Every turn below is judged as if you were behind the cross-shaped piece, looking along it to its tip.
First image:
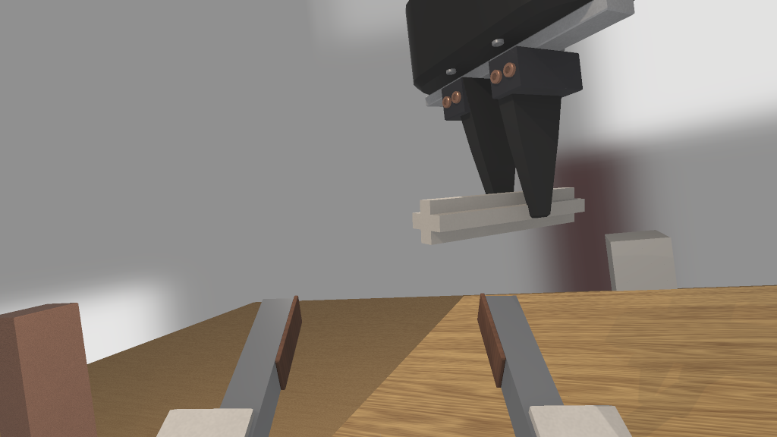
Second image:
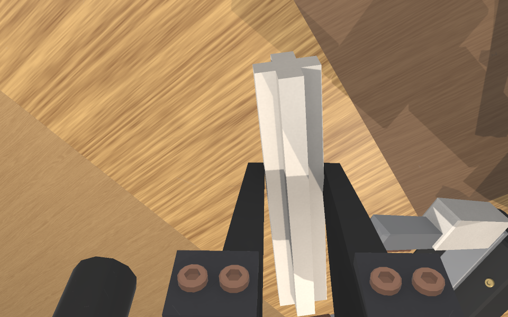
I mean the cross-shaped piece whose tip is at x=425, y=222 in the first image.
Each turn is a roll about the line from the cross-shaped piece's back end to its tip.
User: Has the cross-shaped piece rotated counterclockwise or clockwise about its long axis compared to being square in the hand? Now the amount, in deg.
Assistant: Counterclockwise, 6.7 deg
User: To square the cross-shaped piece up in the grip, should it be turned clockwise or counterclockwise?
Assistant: Clockwise
